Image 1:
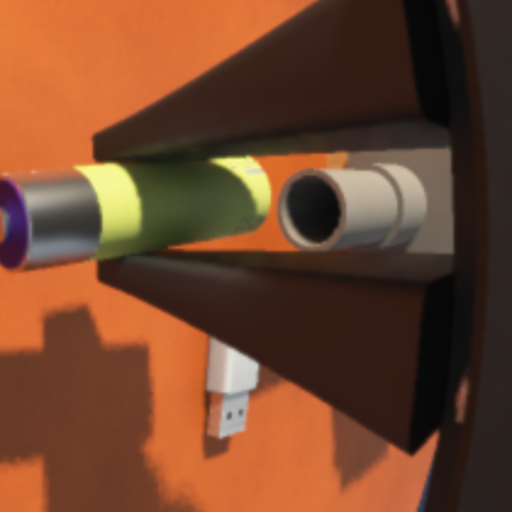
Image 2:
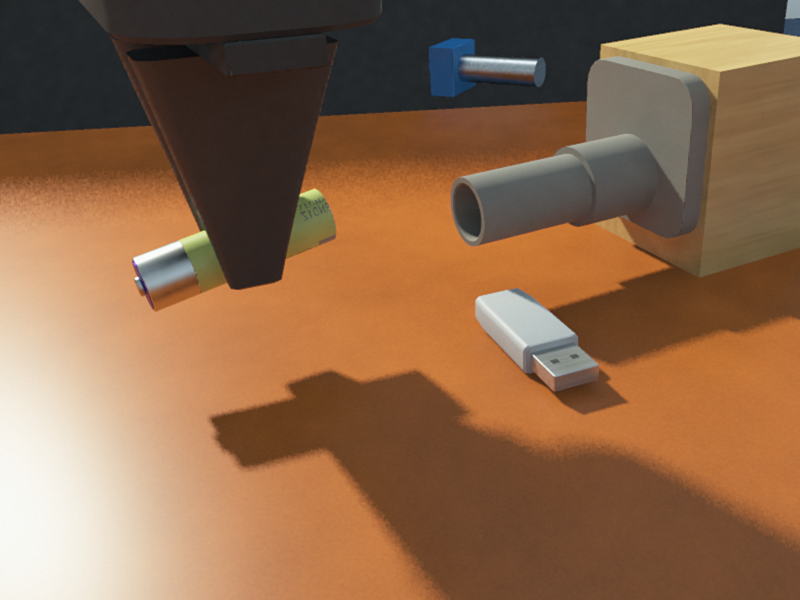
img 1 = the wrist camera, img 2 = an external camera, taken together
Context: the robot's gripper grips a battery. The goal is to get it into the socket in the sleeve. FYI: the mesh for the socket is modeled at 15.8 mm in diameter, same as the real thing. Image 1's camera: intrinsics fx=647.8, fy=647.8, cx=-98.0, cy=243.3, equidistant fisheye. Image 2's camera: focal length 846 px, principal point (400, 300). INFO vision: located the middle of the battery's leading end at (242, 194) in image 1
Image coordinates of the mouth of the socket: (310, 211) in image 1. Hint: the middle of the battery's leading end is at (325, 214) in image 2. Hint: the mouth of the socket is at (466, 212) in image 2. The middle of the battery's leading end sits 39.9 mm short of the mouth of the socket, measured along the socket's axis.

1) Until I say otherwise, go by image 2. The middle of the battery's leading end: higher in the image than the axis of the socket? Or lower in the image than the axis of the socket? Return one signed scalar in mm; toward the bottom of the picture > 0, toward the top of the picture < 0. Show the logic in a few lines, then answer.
Leading end at (325, 214), socket at (466, 212)
Gap along the axis ≈ 39.9 mm
Pushed straight in, it lands at (458, 184)
Its miss has a component of 28.9 px toward the top of the picture
Scale that way ≈ 3.59 px/mm
Offset = 28.9 / 3.59 = 8.1 mm
Answer: -8.1
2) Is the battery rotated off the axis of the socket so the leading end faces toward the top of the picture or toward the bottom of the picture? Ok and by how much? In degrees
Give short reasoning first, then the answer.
Leading end at (325, 214)
50 mm back along its center line: (142, 285)
If it were straight, that would be at (132, 257)
The difference has a component of 29.9 px toward the bottom of the picture
At about 4.11 px/mm, that's 29.9 / 4.11 = 7.3 mm
Its tail end leans asin(7.3 / 50) = 8° that way, so its leading end points toward the top of the picture
Answer: up, 8°
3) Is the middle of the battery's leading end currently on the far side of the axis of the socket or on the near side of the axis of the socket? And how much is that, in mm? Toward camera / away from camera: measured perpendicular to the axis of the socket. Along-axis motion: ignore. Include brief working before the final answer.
Image 2: leading end at (325, 214), socket at (466, 212)
Image 1: leading end at (242, 194), socket at (310, 211)
Let g be the gap along the axis, d the offset away from image 2's camera, and s the offset downward in image 2
s ≈ -8.0 mm
In image 2 it looks 36.4 mm out along the axis: 0.9 g + 0.44 d + 0.01 s = 36.4
In image 1 it looks -4.0 mm across the axis (down is positive): -0.94 d + 0.33 s = -4.0
Solving: g = 39.8 mm, d = 1.4 mm
Answer: far side, 1.4 mm
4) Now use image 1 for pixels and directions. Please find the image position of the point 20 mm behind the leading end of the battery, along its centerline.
(163, 204)
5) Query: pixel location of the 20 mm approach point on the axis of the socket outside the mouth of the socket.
(268, 214)
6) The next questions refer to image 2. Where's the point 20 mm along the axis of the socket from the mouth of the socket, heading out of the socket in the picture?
(402, 227)
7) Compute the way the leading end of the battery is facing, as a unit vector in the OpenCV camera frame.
[0.86, -0.38, 0.32]
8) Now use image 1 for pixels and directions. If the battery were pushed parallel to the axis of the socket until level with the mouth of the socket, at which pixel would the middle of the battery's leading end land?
(334, 191)
